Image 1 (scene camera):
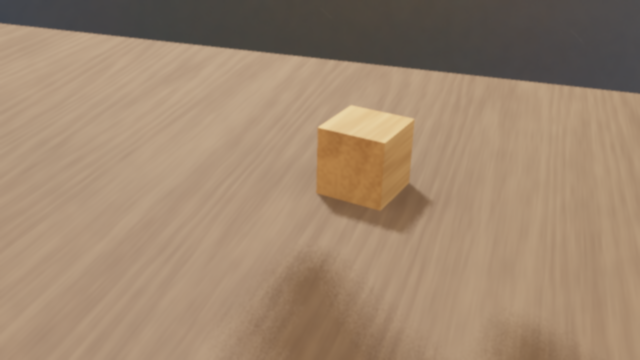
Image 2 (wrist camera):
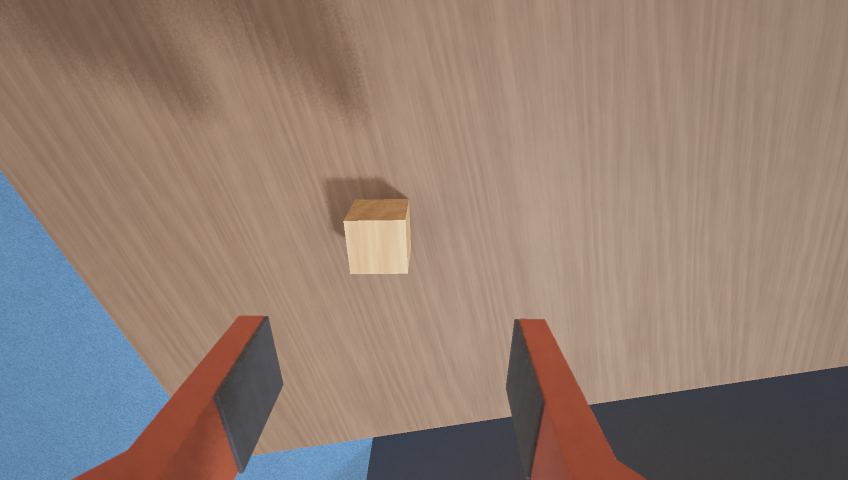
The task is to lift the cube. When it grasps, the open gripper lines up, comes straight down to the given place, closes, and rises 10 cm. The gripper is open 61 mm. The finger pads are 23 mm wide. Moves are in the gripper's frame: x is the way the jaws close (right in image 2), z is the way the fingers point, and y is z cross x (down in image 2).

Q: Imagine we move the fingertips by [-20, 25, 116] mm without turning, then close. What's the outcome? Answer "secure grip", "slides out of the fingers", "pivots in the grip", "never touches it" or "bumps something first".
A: secure grip

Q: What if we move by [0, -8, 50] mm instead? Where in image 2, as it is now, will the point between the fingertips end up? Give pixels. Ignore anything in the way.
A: [404, 241]

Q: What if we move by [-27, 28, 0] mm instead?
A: [303, 422]
